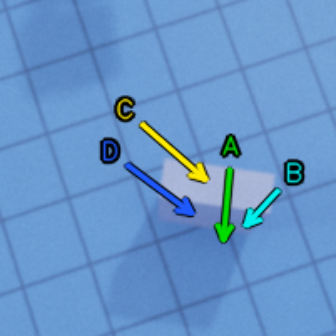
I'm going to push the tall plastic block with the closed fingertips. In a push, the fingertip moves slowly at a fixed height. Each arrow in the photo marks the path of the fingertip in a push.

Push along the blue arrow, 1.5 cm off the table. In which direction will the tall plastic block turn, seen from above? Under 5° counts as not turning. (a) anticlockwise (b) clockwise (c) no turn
a
